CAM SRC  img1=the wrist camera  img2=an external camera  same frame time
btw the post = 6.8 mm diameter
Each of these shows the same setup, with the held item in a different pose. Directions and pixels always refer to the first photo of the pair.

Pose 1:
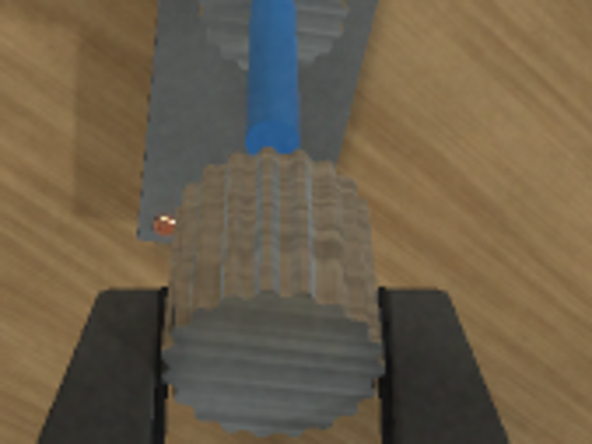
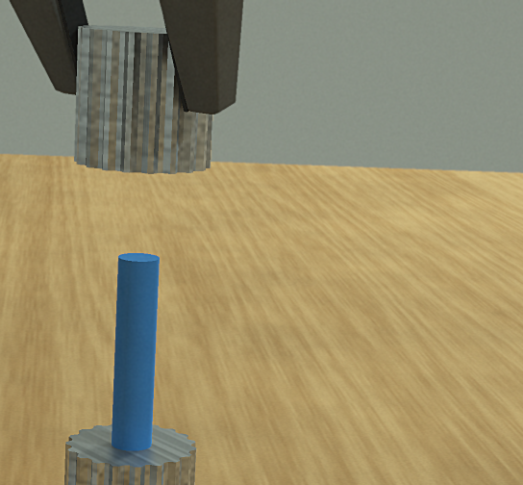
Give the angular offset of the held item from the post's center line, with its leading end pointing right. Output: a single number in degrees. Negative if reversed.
0
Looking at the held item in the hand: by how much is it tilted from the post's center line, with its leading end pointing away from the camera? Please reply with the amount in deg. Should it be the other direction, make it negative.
0
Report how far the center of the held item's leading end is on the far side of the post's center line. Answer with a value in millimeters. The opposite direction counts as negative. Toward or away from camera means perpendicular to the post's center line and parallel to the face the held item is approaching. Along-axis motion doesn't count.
0.0
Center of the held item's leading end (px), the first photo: (272, 224)

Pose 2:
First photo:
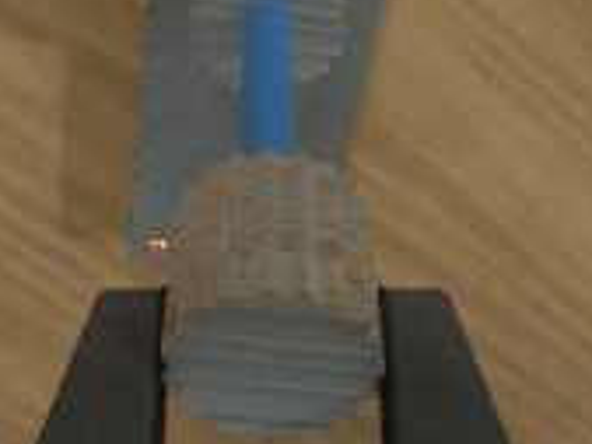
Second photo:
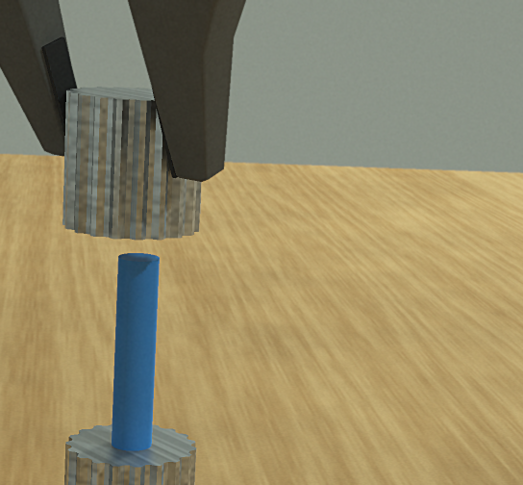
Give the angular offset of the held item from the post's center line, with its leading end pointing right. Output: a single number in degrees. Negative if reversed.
0
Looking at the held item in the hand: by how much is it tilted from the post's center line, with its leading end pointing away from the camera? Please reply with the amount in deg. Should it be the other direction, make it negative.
0
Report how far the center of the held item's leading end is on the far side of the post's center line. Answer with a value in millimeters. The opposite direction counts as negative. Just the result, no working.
2.8
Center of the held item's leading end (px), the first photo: (272, 224)

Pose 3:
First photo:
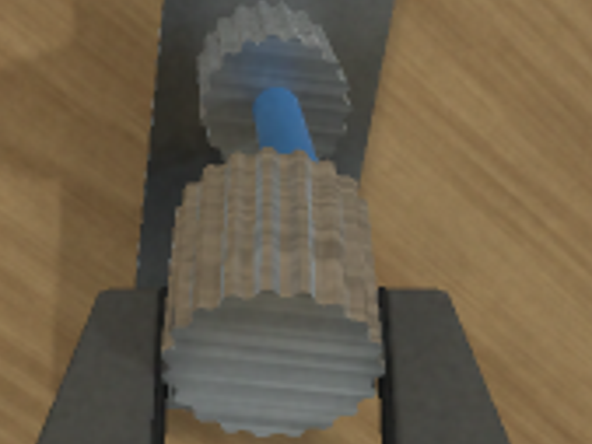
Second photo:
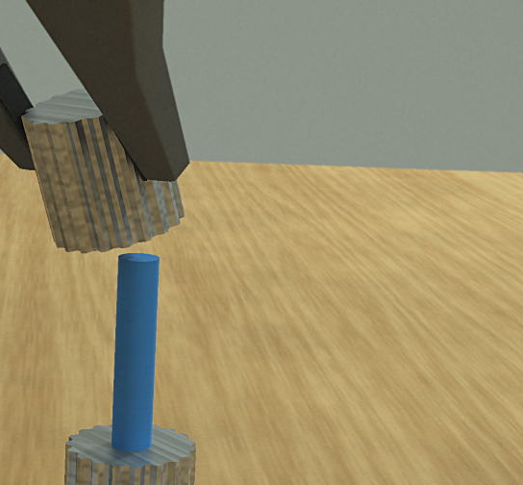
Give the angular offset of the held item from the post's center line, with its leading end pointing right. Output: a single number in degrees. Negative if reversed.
8
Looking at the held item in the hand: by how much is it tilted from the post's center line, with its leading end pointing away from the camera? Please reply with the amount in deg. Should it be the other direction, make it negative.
-15
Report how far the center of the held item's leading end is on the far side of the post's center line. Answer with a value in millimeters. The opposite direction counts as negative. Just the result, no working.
0.6
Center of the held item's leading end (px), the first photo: (272, 224)

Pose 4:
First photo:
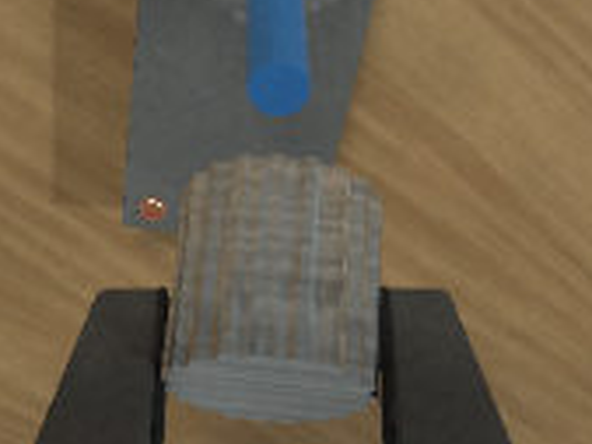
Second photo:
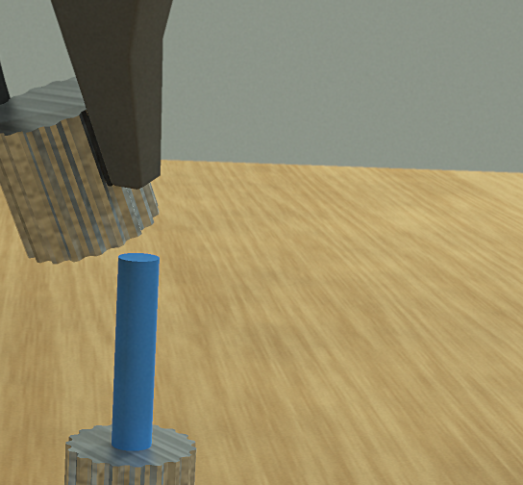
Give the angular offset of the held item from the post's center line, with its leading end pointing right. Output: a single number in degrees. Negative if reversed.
6
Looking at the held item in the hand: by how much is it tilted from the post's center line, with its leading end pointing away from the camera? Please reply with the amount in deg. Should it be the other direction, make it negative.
-22
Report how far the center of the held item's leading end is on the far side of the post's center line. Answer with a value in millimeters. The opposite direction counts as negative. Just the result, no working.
11.1
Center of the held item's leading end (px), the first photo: (282, 204)
